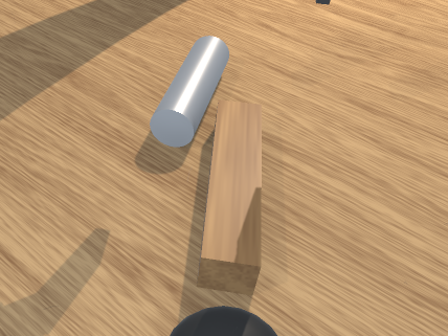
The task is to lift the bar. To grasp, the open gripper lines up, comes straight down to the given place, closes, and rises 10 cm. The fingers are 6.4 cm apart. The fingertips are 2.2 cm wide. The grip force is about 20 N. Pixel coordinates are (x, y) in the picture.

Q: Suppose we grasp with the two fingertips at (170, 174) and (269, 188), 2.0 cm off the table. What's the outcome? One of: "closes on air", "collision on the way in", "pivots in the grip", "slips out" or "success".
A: success
